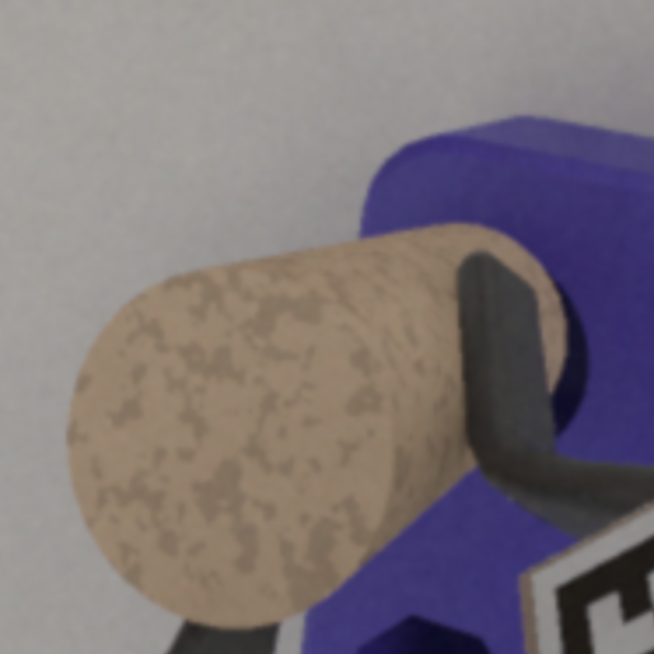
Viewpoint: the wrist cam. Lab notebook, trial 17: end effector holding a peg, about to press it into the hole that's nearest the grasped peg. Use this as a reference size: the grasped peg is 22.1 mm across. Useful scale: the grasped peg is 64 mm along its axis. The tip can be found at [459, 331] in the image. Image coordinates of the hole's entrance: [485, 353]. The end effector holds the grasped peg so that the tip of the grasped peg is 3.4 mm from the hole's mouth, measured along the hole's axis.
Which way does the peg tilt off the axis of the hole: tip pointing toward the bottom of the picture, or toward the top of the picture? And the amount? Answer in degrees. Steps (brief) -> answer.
Tip at [459, 331]
50 mm back along its center line: [297, 409]
If it were straight, that would be at [230, 468]
The difference has a component of 65.0 px toward the top of the picture
At about 13.86 px/mm, that's 65.0 / 13.86 = 4.7 mm
Its back end leans asin(4.7 / 50) = 5° that way, so its tip points toward the bottom of the picture
Final answer: 5 degrees down
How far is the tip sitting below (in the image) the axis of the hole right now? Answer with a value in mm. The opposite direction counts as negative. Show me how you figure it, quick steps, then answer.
Tip at [459, 331], hole at [485, 353]
Gap along the axis ≈ 3.4 mm
Pushed straight in, it lands at [470, 325]
Its miss has a component of 26.3 px toward the top of the picture
Scale that way ≈ 9.53 px/mm
Offset = 26.3 / 9.53 = 2.8 mm
Final answer: -2.8
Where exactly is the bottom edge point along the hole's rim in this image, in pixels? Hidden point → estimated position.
[485, 460]
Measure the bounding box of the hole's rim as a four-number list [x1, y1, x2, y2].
[386, 246, 589, 459]
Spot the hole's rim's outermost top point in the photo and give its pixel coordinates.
[485, 246]
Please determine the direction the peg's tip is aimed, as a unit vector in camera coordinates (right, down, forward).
[0.29, 0.11, 0.95]
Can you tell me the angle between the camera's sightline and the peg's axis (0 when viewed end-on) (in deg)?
15
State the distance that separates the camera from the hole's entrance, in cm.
16.4 cm
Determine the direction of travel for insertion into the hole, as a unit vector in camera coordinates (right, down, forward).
[0.39, 0.02, 0.92]
